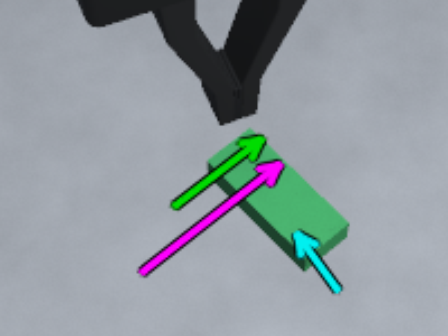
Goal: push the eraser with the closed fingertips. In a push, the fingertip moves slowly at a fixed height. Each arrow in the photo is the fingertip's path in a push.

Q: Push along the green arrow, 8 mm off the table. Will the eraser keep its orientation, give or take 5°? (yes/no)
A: no
